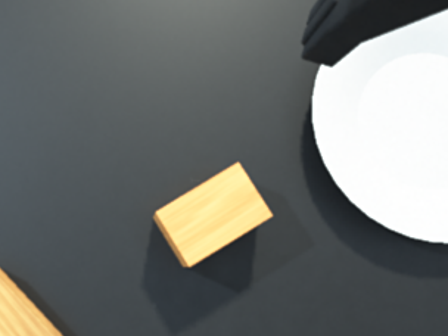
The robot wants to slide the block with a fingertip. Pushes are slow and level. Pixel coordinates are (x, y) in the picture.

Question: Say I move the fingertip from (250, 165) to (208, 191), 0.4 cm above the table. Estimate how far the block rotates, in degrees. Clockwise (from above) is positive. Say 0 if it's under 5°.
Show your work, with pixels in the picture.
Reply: In the picture, it goes mostly left.
The center of mass is at (209, 216).
The push's line passes above the center of mass.
Pushing left, above the center of mass, turns it counterclockwise.
Answer: -19
